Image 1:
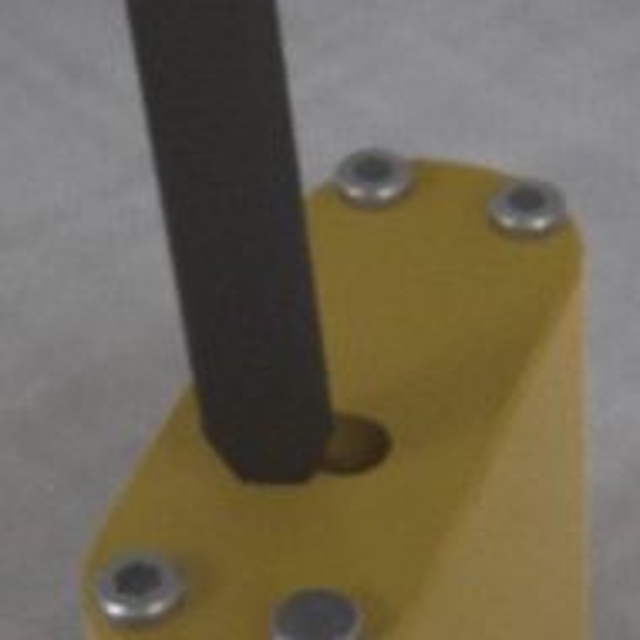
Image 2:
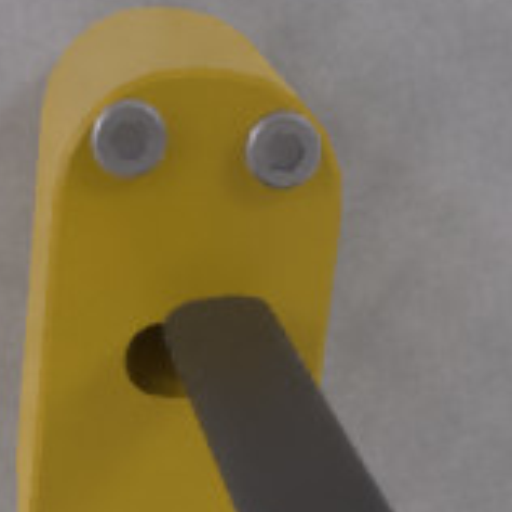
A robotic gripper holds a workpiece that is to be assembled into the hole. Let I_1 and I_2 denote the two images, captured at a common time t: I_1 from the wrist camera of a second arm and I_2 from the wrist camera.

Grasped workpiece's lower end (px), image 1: [275, 473]
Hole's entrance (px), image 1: [311, 438]
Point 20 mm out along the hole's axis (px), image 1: [288, 208]
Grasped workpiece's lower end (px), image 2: [211, 311]
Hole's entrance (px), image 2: [193, 362]
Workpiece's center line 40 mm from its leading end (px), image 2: [293, 474]
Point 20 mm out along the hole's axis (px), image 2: [215, 430]
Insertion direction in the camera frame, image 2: [-0.01, -0.41, 0.91]
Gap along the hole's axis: 0 mm
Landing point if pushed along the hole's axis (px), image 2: [210, 310]
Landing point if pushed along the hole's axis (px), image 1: [275, 476]
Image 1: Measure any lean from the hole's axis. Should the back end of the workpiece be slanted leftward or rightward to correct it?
It should be slanted rightward.
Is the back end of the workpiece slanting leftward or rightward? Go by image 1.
It slants leftward.
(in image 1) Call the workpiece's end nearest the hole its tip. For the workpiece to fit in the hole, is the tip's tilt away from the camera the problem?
No
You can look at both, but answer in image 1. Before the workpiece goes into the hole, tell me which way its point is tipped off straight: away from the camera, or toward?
Toward
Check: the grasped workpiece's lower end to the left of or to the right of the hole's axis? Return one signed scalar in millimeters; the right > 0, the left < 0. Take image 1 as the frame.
-3
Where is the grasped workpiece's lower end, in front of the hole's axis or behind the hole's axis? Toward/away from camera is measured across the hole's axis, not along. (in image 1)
In front
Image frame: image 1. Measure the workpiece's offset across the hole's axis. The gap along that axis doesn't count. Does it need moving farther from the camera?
Yes.
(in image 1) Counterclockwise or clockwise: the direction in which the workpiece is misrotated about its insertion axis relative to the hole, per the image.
counterclockwise
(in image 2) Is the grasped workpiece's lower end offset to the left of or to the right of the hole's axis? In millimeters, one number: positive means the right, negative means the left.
1
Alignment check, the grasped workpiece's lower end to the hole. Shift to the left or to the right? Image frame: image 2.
Left
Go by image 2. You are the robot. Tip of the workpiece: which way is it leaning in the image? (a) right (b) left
b
